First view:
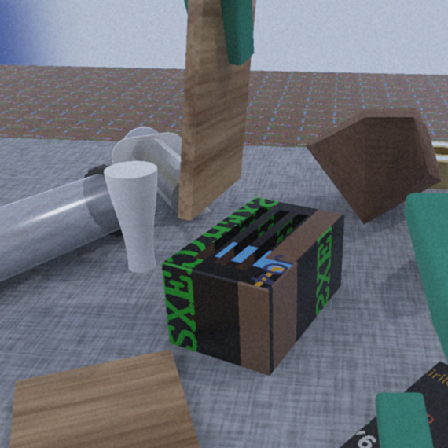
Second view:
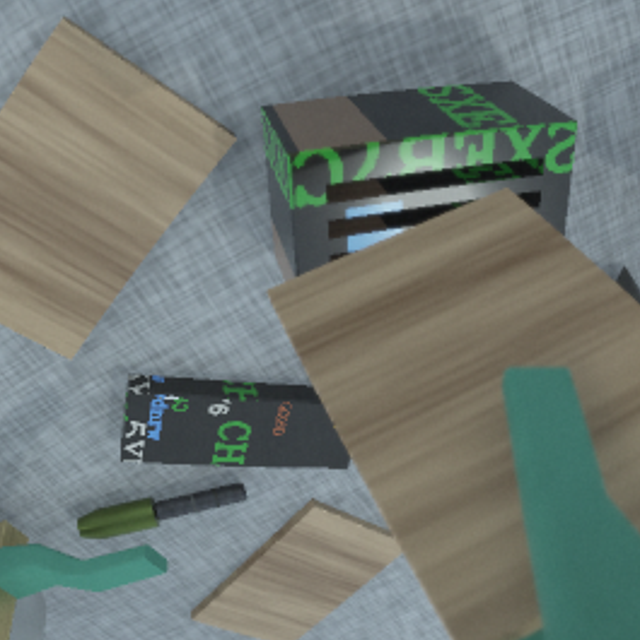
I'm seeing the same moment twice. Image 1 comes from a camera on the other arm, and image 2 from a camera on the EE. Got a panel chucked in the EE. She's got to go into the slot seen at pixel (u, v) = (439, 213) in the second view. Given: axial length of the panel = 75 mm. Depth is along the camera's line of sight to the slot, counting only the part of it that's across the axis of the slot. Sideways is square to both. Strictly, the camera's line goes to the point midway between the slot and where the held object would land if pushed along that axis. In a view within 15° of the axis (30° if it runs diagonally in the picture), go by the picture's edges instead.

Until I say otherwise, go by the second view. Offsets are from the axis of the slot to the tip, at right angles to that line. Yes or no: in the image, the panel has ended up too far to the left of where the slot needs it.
Yes

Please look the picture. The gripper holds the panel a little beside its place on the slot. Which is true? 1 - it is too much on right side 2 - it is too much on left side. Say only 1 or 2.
2

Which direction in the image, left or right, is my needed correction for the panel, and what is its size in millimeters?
Right, 11.2 mm

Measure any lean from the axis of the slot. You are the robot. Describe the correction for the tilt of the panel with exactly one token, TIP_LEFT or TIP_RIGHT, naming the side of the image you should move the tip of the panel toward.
TIP_RIGHT

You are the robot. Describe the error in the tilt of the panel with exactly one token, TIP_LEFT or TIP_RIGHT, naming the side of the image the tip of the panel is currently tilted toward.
TIP_LEFT

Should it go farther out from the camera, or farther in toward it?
Farther out from the camera, 14.6 mm.

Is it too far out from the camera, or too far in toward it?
Too far in toward the camera, 14.6 mm.

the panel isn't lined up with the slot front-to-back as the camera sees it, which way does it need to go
back, away from the camera

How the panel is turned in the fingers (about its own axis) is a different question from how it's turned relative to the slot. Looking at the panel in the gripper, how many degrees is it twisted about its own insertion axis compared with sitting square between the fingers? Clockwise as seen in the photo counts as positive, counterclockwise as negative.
-13°

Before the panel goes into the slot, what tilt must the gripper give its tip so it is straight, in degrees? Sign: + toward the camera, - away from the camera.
-7°

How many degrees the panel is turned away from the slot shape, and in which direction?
13° counterclockwise

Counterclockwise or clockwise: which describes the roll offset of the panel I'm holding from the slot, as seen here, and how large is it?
Counterclockwise, 13°.
